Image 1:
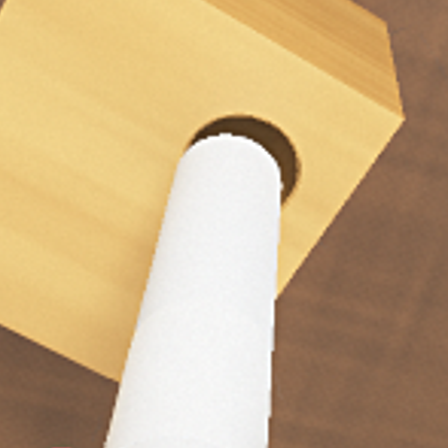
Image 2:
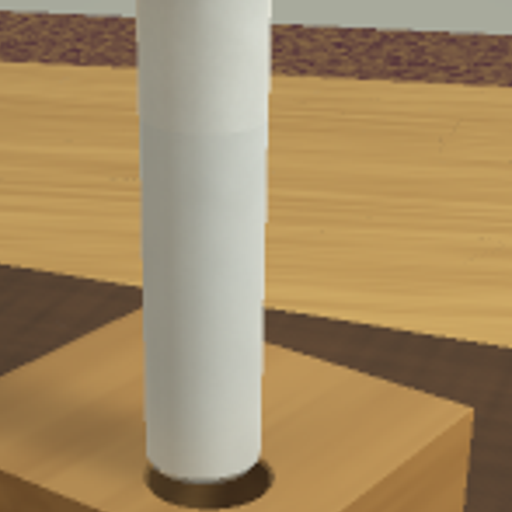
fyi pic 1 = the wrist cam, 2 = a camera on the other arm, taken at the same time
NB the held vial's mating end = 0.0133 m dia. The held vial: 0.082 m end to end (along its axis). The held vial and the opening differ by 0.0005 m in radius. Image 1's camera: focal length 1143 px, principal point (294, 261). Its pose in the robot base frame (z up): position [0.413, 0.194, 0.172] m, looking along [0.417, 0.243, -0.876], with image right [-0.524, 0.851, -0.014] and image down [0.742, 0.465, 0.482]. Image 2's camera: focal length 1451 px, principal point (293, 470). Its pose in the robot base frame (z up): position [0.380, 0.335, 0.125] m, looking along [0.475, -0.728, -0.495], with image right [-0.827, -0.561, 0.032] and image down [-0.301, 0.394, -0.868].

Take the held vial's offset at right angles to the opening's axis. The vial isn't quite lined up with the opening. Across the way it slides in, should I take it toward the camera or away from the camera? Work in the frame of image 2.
toward
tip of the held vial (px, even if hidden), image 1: (228, 181)
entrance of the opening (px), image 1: (240, 170)
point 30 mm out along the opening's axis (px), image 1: (225, 289)
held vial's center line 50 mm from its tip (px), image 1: (191, 422)
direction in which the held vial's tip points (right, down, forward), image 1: [0.01, -0.48, 0.88]
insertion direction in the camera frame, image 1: [0.01, -0.48, 0.88]
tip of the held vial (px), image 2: (203, 458)
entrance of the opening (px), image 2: (209, 475)
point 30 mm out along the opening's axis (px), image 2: (209, 230)
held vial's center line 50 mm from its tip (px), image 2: (203, 19)
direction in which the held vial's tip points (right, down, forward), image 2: [-0.03, 0.87, 0.49]
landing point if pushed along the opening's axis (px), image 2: (203, 469)
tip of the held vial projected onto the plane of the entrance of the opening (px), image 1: (229, 176)
